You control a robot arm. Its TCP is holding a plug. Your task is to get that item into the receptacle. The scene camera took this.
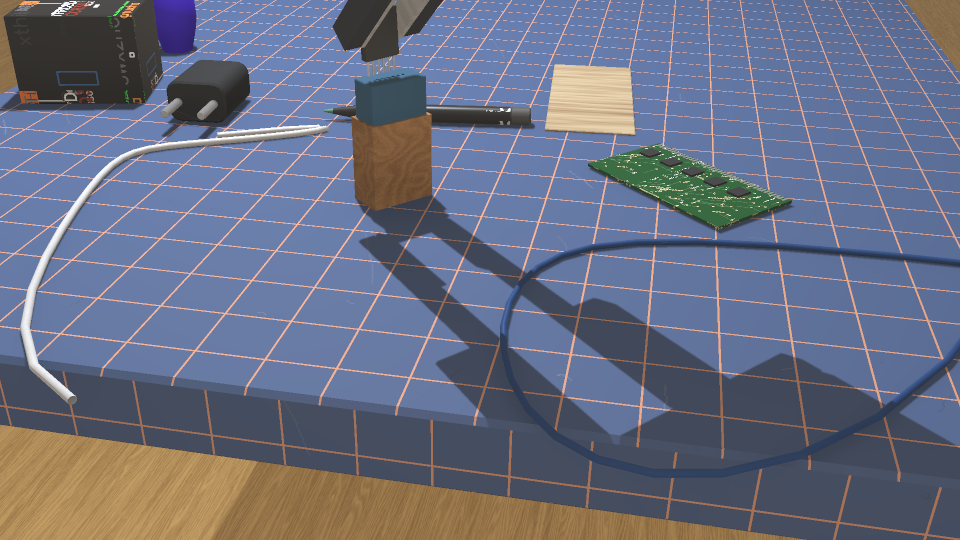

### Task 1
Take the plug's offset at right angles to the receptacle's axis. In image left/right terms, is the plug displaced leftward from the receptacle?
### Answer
Yes

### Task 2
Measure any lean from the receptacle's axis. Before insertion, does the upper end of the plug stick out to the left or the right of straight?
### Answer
left

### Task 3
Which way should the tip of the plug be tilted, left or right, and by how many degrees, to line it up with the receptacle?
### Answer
Left, 2 degrees

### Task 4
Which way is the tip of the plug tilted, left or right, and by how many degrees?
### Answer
Right, 2 degrees
